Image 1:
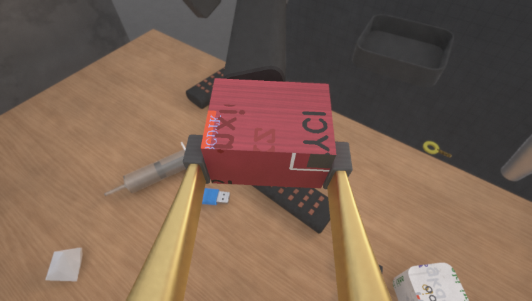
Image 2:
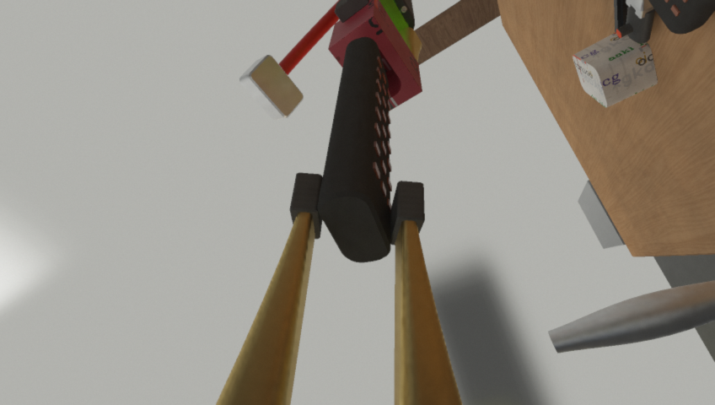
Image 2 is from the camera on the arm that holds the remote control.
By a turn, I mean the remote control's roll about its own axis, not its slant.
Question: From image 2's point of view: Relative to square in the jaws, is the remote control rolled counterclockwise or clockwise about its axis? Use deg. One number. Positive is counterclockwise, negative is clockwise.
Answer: 22
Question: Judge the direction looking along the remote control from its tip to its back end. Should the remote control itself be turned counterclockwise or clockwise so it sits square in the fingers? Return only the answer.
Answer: Counterclockwise
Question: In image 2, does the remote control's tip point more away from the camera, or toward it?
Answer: Away
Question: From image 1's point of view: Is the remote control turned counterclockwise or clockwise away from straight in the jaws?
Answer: Clockwise
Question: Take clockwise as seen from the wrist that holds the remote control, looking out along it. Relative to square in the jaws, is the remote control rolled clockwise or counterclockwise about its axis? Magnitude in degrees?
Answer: Counterclockwise, 22°
